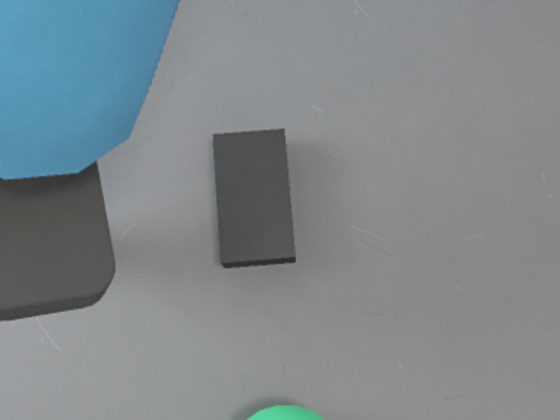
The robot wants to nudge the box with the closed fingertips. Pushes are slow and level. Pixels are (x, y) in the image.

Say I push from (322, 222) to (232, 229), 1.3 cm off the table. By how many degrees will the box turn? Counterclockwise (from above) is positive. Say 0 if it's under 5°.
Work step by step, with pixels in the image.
In the image, it goes mostly left.
The center of mass is at (254, 198).
The push's line passes below the center of mass.
Pushing left, below the center of mass, turns it clockwise.
Answer: -45
